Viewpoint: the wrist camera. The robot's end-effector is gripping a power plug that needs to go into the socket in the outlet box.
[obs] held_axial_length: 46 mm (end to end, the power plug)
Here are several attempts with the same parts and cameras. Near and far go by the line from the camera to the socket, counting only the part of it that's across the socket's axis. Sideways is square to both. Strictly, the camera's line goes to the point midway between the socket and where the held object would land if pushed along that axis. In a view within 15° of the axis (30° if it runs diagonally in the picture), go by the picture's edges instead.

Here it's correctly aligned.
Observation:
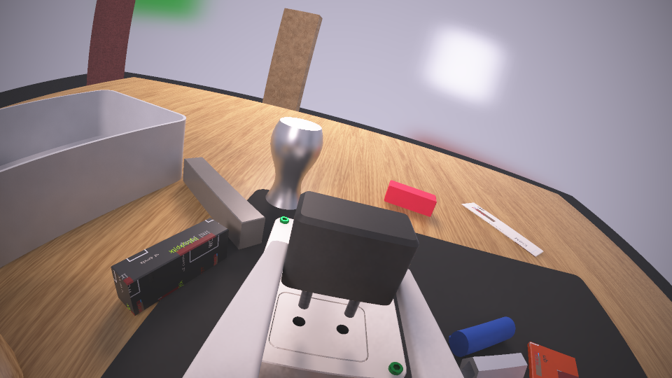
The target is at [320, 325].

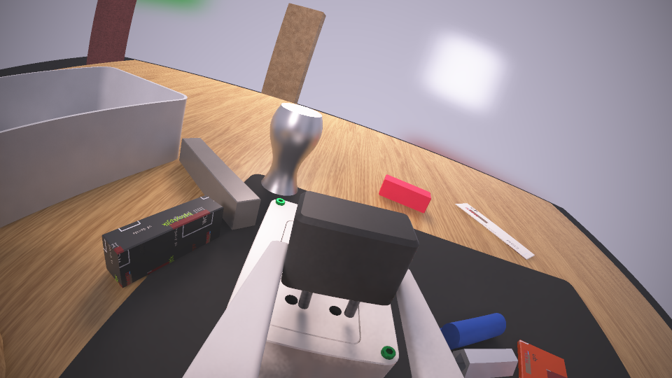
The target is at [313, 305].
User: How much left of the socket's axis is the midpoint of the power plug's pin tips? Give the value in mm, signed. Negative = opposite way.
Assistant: -5.6
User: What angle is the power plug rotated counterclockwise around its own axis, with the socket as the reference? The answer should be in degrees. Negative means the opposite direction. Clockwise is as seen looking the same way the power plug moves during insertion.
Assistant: 0
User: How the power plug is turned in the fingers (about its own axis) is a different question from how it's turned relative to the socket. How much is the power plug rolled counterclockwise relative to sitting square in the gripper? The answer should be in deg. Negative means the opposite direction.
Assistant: 0
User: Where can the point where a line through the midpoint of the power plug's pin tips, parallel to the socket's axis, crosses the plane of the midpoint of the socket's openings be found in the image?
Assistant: [324, 314]
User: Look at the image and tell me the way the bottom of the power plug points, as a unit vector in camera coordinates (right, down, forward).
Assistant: [-0.26, 0.88, 0.39]
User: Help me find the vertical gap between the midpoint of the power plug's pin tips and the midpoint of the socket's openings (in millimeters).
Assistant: 2.2 mm

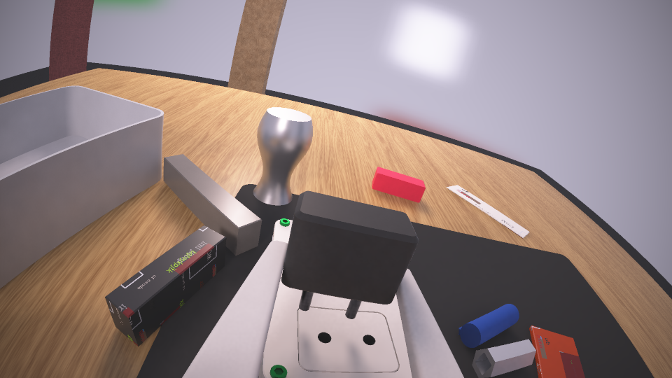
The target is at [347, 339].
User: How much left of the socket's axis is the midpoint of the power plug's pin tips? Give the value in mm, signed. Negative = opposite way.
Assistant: 11.8
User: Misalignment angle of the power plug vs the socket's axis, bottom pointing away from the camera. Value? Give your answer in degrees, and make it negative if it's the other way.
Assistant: -4
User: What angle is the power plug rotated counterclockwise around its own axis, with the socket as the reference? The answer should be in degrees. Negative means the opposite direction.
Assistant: -7
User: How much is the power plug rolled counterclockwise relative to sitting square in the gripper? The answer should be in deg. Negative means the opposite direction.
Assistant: 0
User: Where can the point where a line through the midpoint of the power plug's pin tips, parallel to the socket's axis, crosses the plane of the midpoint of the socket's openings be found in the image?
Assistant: [323, 322]
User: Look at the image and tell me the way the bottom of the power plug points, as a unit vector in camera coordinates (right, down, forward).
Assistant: [-0.24, 0.90, 0.35]
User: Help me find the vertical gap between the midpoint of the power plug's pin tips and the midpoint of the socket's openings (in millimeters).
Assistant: 7.0 mm

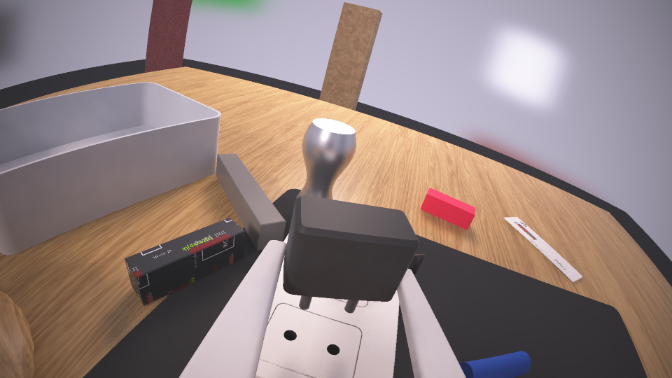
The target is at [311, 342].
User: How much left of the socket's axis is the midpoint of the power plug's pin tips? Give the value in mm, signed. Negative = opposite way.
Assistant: -1.2
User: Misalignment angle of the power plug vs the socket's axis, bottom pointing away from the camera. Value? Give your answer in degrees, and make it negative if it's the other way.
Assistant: 0
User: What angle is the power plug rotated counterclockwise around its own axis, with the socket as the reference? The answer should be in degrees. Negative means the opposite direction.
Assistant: 18
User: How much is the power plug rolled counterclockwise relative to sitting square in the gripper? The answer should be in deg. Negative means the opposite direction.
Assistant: 8
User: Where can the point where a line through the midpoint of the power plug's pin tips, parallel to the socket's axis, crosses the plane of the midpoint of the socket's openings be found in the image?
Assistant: [320, 327]
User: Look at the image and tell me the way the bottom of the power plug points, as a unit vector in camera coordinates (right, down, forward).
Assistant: [-0.24, 0.86, 0.45]
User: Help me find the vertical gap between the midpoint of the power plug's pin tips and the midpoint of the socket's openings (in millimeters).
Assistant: 13.7 mm

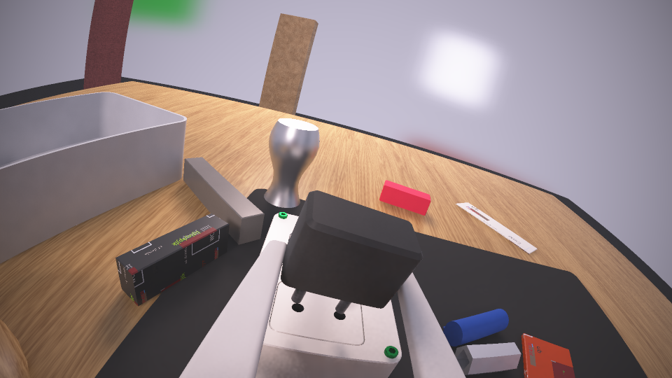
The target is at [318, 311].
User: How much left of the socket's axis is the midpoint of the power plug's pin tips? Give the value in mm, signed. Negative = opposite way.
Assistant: 1.2
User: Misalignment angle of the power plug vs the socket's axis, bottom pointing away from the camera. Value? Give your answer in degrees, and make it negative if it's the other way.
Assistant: 5
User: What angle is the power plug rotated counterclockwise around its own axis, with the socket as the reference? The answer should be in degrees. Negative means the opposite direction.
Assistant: 3
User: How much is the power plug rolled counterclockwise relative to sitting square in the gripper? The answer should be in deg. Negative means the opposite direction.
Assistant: 3
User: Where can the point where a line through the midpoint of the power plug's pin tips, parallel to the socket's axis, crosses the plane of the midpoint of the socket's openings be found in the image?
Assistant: [313, 320]
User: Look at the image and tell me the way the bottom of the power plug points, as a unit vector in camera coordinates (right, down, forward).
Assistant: [-0.39, 0.80, 0.45]
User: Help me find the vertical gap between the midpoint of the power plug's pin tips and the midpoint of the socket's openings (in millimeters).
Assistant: 9.6 mm

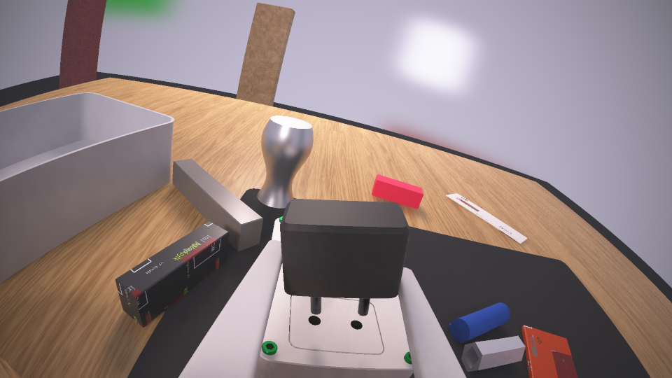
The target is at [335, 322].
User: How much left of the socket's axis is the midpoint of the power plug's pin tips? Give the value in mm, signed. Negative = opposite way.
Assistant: 0.2
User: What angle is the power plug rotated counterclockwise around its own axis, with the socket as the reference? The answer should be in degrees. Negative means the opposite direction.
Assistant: -5
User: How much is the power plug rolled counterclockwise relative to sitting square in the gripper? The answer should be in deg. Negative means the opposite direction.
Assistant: 0
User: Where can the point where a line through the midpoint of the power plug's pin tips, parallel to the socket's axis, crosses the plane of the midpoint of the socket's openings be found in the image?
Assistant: [332, 329]
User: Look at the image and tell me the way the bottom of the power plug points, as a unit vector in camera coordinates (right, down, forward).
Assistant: [-0.04, 0.92, 0.39]
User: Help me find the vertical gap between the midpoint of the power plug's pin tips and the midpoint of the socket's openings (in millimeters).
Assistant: 11.1 mm

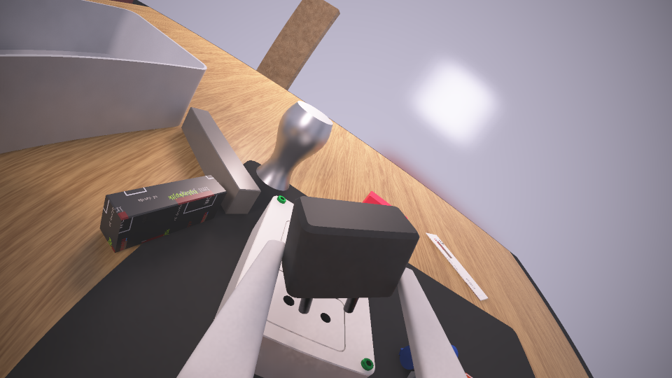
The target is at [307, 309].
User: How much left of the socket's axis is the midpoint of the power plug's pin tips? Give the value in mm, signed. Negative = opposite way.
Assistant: -6.0
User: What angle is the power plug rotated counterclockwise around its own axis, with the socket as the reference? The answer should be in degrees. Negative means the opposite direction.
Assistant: 15
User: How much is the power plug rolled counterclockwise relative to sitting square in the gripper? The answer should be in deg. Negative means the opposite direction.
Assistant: 16
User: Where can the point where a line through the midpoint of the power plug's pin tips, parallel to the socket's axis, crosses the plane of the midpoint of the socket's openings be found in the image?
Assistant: [311, 325]
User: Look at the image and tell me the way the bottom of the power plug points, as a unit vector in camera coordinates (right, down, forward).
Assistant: [-0.26, 0.88, 0.39]
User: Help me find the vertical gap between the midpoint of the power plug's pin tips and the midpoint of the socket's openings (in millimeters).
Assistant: 11.9 mm

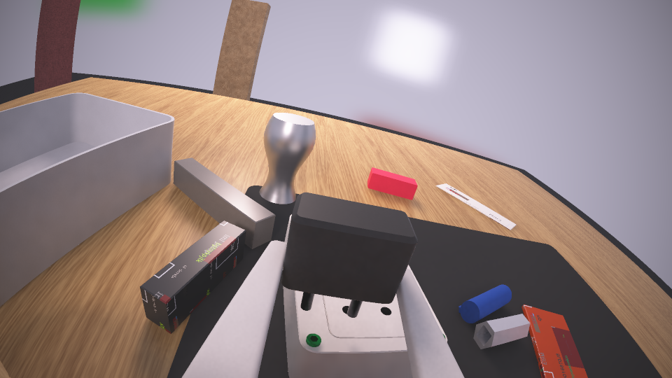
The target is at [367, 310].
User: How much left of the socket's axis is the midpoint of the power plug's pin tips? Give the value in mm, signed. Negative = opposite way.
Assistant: 15.3
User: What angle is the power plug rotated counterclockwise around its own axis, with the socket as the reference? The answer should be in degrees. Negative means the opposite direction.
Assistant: -10
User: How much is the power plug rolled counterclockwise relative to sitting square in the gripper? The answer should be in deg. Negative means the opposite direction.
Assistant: 0
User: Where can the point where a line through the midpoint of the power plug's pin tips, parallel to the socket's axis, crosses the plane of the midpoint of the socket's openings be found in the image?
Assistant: [324, 323]
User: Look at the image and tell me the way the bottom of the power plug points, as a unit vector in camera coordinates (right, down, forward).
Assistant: [-0.21, 0.90, 0.39]
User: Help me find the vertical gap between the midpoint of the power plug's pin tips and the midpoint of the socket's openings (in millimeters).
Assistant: 8.1 mm
